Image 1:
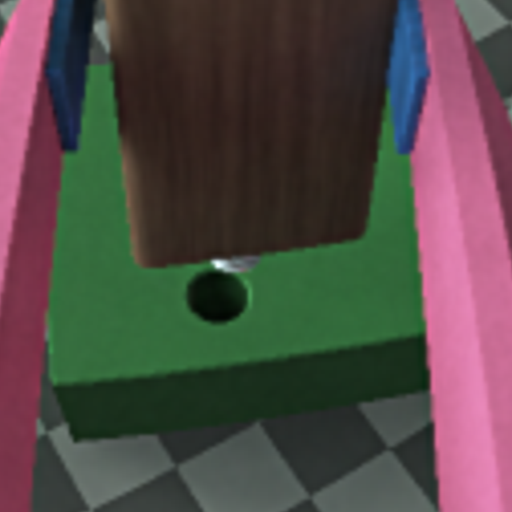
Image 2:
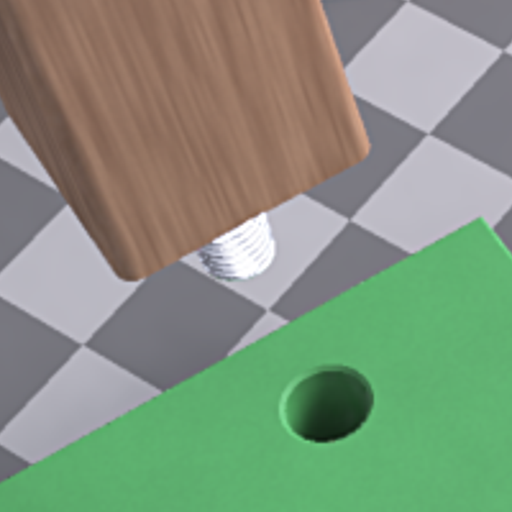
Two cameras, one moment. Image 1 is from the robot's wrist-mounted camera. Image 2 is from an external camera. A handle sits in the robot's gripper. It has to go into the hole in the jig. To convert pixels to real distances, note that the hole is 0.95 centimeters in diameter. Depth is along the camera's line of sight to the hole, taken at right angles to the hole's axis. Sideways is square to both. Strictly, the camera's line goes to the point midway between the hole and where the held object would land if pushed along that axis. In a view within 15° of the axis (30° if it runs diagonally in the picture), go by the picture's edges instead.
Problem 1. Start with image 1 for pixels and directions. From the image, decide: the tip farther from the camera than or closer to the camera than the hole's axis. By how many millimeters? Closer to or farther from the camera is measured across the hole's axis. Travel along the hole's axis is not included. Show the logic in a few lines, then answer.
Image 1: tip at (235, 249), hole at (218, 295)
Image 2: tip at (238, 252), hole at (326, 403)
Let g be the gap along the axis, d the offset away from image 1's camera, and s the offset to the right in image 1
s ≈ 2.5 mm
In image 1 it looks 6.4 mm out along the axis: 0.46 g + 0.89 d - 0.01 s = 6.4
In image 2 it looks 18.1 mm out along the axis: 0.56 g - 0.83 d - 0.05 s = 18.1
Solving: g = 24.5 mm, d = -5.4 mm
Answer: Closer, 5.4 mm
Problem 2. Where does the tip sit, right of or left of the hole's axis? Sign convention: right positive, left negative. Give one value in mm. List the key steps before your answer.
Tip at (235, 249), hole at (218, 295)
Gap along the axis ≈ 24.5 mm
Pushed straight in, it lands at (235, 325)
Its miss has a component of 16.0 px right
Scale that way ≈ 6.39 px/mm
Offset = 16.0 / 6.39 = 2.5 mm
Answer: 2.5
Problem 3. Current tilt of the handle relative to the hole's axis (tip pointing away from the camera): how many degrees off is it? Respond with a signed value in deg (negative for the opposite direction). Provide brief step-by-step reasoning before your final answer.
Tip at (235, 249)
30 mm back along its center line: (235, 119)
If it were straight, that would be at (235, 121)
The difference has a component of 1.7 px farther from the camera
At about 6.94 px/mm, that's 1.7 / 6.94 = 0.2 mm
Its back end leans asin(0.2 / 30) = 0° that way
Answer: 0
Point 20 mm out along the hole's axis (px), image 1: (217, 232)
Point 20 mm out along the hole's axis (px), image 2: (287, 304)
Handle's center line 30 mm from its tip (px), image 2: (166, 74)
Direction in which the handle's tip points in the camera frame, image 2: [0.01, 0.52, 0.86]
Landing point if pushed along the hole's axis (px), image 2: (288, 377)
